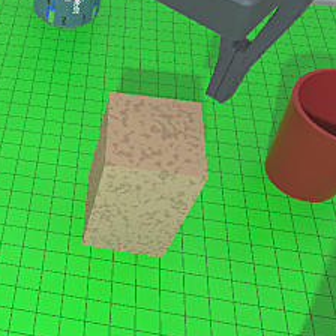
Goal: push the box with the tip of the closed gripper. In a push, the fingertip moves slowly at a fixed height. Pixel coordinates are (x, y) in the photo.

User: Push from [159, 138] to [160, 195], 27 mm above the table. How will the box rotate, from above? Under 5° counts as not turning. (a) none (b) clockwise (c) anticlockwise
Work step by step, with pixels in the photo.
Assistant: In the photo, it goes mostly down.
The center of mass is at [137, 178]. Projected to the push's height, it's at [130, 196].
The push's line passes right of the center of mass.
Pushing down, right of the center of mass, turns it clockwise.
Answer: b
